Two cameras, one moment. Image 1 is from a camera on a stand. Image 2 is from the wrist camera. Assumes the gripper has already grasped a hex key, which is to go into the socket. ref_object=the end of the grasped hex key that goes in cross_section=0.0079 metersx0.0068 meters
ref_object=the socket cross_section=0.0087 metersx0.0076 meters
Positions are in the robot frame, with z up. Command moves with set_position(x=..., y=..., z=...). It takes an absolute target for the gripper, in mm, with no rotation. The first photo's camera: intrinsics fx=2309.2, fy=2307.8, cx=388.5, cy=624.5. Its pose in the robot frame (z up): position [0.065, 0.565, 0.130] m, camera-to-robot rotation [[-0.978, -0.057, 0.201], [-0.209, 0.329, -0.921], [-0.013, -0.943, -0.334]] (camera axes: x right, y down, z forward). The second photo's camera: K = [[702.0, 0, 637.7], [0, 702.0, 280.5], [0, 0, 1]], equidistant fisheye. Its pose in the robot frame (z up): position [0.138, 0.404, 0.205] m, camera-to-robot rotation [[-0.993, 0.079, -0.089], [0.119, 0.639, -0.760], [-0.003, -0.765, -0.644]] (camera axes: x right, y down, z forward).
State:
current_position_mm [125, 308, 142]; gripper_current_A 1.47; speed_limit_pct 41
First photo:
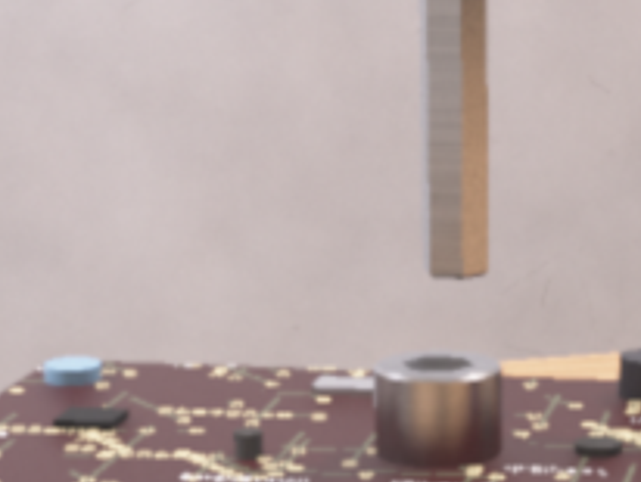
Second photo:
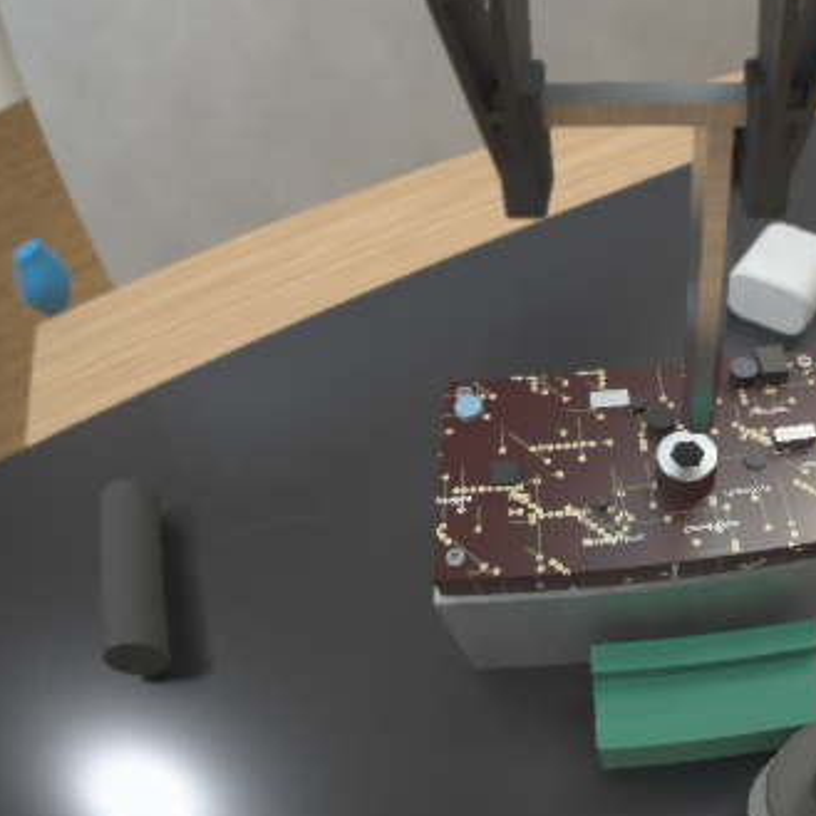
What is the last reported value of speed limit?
41%
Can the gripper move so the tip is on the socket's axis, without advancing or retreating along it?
set_position(x=127, y=309, z=142)
